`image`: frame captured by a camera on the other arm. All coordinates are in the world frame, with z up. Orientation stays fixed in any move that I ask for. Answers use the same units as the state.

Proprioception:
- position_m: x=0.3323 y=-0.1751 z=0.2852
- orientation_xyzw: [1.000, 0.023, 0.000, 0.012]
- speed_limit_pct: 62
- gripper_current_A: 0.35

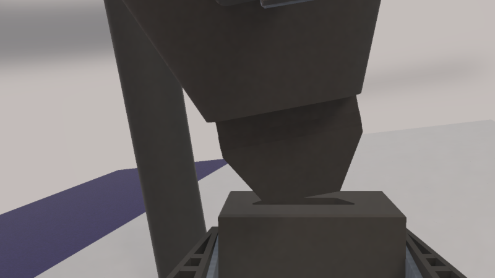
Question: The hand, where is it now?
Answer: x=0.3323 y=-0.1751 z=0.2852
